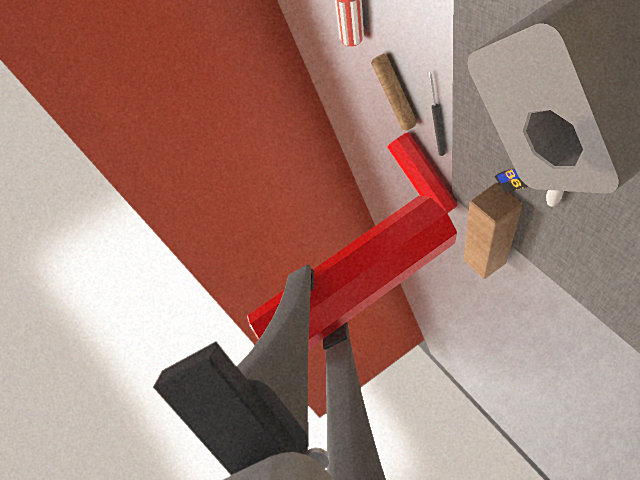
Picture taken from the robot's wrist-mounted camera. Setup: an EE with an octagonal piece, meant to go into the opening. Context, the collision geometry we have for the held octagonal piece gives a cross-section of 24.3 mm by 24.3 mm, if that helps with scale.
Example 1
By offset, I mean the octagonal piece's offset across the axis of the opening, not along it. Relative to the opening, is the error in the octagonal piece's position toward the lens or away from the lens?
Away from the lens

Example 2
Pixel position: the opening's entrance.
[551, 140]

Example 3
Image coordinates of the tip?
[437, 218]

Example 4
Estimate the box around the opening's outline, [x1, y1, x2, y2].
[525, 111, 580, 167]

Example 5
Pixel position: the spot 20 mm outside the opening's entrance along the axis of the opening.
[517, 164]

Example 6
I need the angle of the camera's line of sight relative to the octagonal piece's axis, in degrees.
69.3°

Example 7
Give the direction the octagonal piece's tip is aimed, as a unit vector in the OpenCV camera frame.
[0.82, -0.56, 0.12]

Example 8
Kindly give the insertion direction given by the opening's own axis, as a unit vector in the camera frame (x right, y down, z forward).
[0.82, -0.56, 0.12]

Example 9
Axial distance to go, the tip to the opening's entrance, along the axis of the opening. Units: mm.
62.1 mm

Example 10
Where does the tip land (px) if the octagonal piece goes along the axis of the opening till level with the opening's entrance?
[544, 142]

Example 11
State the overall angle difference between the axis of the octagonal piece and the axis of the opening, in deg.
0.0°
